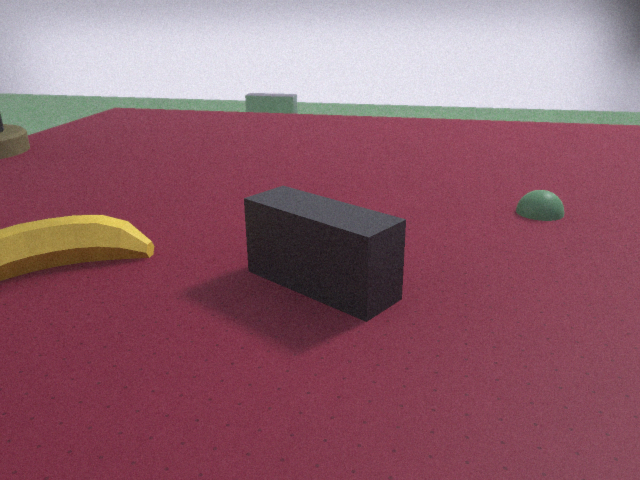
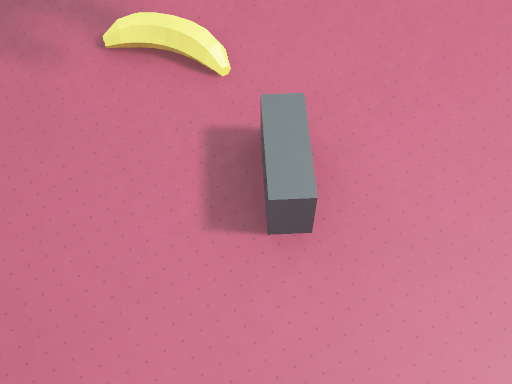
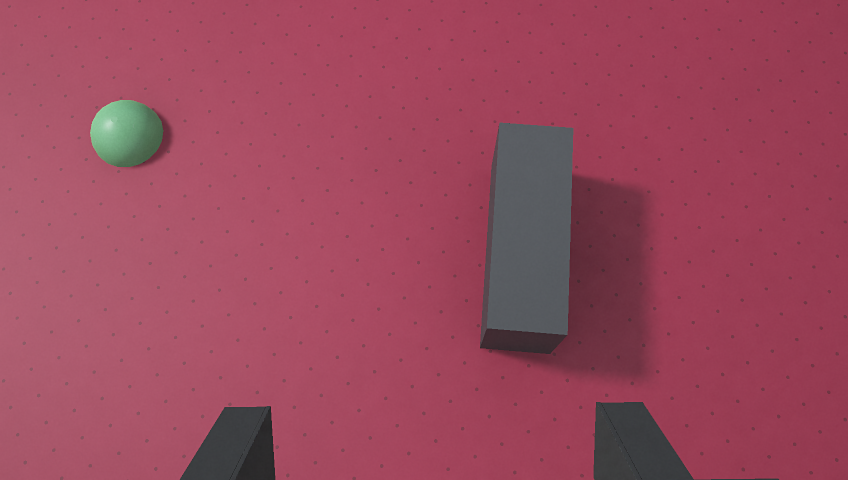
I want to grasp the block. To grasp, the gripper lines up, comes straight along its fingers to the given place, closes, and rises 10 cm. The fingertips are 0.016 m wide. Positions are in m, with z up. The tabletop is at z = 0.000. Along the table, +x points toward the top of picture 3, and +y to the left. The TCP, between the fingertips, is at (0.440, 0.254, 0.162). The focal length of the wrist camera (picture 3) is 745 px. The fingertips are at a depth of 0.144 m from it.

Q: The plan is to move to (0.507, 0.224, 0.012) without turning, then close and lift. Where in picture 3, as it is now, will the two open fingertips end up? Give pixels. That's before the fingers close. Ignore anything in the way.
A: (430, 293) and (581, 291)

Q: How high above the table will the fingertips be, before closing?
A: 0.012 m

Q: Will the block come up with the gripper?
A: Yes

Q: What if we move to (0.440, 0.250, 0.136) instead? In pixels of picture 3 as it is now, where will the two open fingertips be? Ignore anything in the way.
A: (312, 449) and (585, 445)

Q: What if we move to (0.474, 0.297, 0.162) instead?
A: (74, 276) and (372, 272)

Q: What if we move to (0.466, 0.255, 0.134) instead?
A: (298, 340) and (556, 337)
